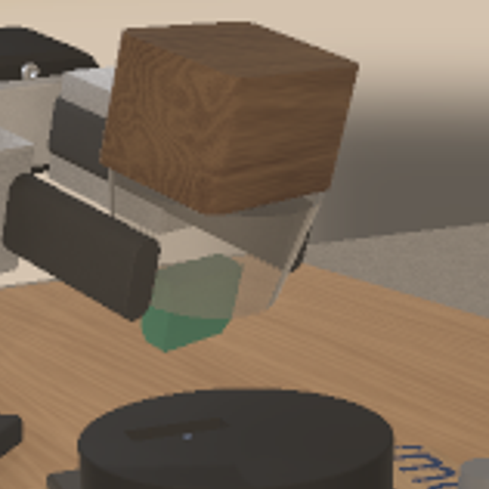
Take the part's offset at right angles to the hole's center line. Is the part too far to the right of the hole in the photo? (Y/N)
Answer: Y

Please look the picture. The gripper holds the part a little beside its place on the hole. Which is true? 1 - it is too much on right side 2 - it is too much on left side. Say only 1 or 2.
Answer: 1

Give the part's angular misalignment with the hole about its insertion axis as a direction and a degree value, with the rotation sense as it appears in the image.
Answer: anticlockwise 29 deg

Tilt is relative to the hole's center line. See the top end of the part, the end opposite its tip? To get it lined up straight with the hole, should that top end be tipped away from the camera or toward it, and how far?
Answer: Away from the camera, 13 degrees.

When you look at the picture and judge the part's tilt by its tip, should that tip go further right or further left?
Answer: The tip should go further right.

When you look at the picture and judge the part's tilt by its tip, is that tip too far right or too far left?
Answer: The tip is too far left.

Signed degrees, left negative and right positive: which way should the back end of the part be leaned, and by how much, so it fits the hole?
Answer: -12°
